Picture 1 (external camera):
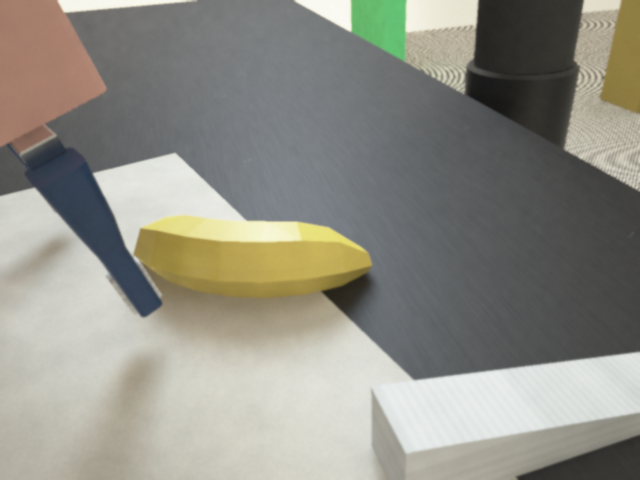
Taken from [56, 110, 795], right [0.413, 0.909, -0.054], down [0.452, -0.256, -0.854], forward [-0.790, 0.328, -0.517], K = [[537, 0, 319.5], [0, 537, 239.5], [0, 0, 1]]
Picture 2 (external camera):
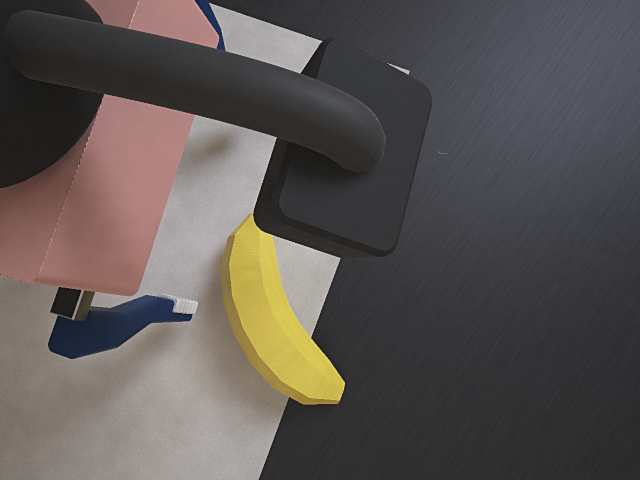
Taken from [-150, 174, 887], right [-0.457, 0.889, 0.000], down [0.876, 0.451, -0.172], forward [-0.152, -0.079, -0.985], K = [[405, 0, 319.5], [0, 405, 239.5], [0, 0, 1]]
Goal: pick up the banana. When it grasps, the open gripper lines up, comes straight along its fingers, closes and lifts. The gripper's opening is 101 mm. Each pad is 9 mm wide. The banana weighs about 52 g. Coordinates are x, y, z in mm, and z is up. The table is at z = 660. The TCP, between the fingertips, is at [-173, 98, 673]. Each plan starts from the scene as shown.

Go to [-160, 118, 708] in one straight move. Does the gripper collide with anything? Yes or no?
No

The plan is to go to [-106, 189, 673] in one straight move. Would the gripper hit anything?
No.

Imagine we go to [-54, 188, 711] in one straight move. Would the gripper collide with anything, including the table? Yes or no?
No

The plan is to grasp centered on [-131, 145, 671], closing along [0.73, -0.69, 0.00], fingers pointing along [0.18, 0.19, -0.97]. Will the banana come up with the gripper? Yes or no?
Yes

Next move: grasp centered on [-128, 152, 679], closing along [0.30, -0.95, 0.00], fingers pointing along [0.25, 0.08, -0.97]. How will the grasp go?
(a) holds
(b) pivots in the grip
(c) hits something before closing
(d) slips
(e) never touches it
d

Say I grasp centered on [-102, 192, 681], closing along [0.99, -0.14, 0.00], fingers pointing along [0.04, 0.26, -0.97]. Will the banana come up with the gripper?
No.

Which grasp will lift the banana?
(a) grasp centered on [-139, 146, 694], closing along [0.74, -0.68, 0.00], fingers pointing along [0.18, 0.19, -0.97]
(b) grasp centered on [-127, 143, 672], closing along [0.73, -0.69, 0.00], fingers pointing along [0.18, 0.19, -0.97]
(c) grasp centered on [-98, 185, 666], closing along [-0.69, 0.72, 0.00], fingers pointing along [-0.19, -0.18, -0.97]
(b)

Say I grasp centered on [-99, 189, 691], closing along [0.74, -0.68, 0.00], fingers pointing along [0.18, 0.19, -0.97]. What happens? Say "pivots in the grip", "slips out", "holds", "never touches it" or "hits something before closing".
never touches it

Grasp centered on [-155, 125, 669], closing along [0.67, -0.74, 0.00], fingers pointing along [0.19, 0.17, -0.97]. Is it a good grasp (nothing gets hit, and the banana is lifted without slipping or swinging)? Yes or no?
Yes

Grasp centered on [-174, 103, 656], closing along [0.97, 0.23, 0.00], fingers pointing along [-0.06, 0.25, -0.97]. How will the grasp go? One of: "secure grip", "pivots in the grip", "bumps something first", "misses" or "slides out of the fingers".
bumps something first

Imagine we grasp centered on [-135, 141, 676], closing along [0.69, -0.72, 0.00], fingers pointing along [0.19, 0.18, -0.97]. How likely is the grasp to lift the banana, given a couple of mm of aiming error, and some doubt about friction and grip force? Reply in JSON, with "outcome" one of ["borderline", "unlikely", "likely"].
{"outcome": "borderline"}
